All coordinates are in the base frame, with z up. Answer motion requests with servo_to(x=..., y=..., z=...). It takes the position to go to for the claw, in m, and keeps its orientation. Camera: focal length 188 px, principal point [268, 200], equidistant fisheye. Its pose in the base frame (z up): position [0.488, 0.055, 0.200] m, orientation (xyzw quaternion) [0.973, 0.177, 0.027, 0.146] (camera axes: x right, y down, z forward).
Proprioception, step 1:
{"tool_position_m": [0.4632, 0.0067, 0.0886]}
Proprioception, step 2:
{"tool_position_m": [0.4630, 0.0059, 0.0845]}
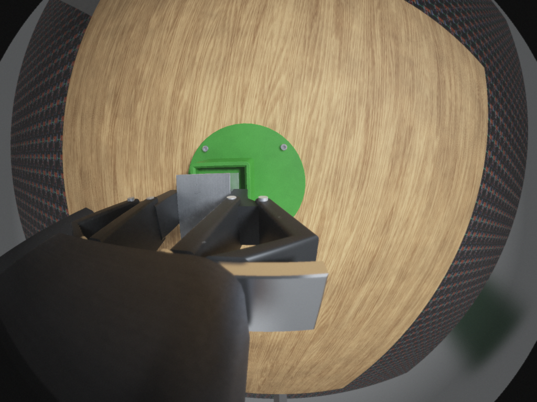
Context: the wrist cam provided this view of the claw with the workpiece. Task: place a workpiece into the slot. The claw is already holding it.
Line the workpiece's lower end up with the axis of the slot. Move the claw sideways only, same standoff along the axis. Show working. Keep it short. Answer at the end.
Now at [0.4630, 0.0059, 0.0845]
Move by [-0.0003, -0.0005, 0.0000]
x: 0.4630 - 0.0003 = 0.4627
y: 0.0059 - 0.0005 = 0.0054
z: 0.0845 + 0.0000 = 0.0845
So: servo_to(x=0.4627, y=0.0054, z=0.0845)

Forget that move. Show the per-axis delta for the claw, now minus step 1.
[-0.0002, -0.0008, -0.0041]

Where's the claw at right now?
[0.4630, 0.0059, 0.0845]
